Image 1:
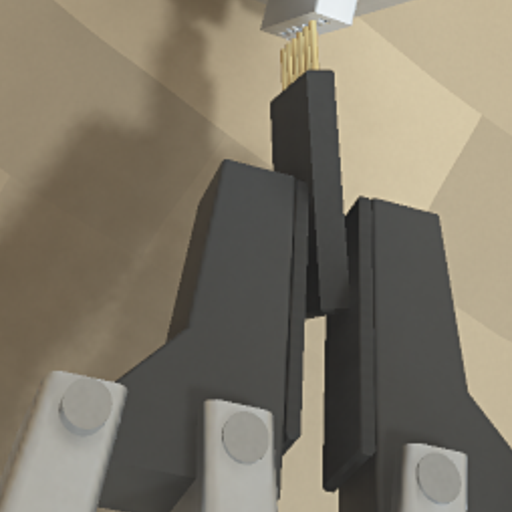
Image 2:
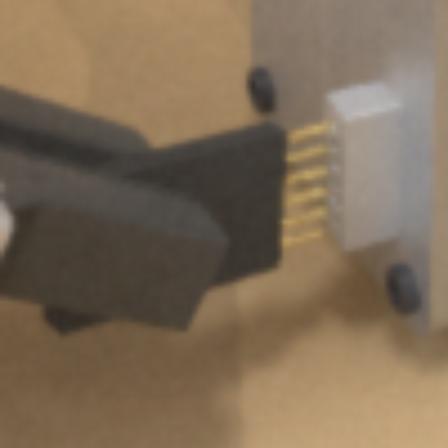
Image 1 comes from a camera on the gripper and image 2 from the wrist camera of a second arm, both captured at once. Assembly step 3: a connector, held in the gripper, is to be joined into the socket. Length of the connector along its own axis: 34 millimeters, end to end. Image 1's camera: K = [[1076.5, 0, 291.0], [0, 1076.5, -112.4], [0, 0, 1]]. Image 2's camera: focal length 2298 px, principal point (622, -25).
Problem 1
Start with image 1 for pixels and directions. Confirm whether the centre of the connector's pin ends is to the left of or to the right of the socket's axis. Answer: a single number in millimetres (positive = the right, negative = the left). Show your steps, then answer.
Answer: Tip at (297, 36), socket at (303, 27)
Gap along the axis ≈ 1.1 mm
Pushed straight in, it lands at (299, 27)
Its miss has a component of 4.0 px to the left
Scale that way ≈ 7.68 px/mm
Offset = 4.0 / 7.68 = 0.5 mm
So: -0.5
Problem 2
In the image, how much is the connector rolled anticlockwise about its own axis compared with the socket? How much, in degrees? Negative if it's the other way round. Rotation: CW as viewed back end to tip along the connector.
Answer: 8
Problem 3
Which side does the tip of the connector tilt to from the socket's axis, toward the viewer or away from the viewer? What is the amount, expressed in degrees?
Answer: Away, 4°
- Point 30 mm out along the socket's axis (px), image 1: (245, 265)
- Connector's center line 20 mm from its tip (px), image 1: (306, 193)
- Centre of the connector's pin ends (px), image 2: (324, 180)
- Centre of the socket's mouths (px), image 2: (335, 174)
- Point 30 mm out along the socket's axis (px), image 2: (67, 243)
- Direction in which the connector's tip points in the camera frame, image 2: [0.71, -0.17, 0.68]
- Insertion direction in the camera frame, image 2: [0.88, -0.20, 0.44]
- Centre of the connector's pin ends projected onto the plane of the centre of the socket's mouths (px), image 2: (334, 178)
